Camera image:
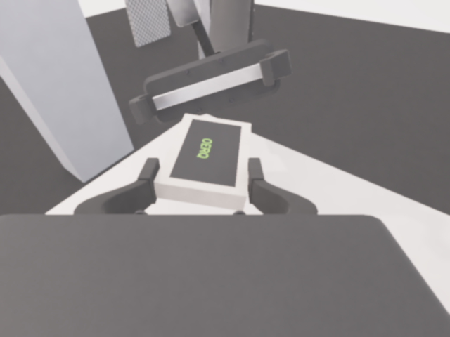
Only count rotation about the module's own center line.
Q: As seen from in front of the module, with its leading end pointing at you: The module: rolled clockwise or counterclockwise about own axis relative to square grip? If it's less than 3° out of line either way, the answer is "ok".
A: Counterclockwise
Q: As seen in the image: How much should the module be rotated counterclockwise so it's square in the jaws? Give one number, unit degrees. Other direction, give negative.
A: 6
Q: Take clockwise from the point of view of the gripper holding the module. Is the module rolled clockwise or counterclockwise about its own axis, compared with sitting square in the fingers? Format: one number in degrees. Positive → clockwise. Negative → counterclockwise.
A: 6
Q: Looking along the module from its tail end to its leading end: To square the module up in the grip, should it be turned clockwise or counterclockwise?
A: Counterclockwise
